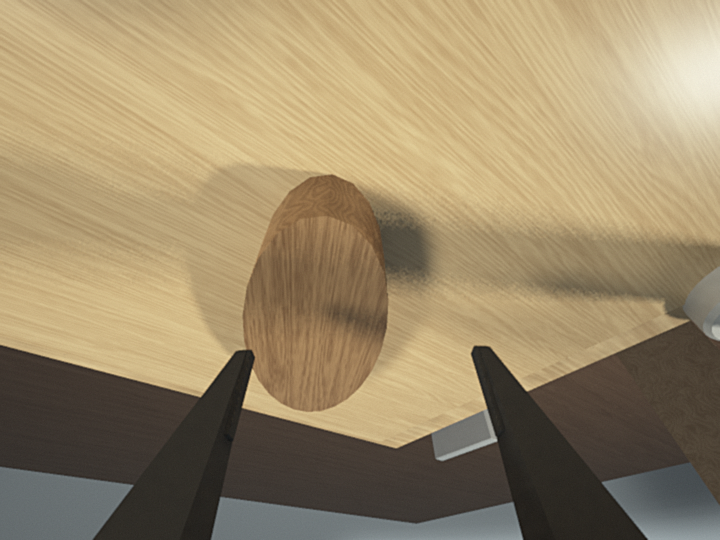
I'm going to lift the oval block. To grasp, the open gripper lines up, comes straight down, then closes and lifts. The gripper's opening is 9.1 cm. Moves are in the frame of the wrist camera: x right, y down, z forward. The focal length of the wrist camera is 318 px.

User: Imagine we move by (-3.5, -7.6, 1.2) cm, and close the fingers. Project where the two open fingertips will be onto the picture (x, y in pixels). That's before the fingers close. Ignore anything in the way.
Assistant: (184, 179) and (384, 175)

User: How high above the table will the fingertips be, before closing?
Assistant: 1.4 cm

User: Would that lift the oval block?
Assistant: No.
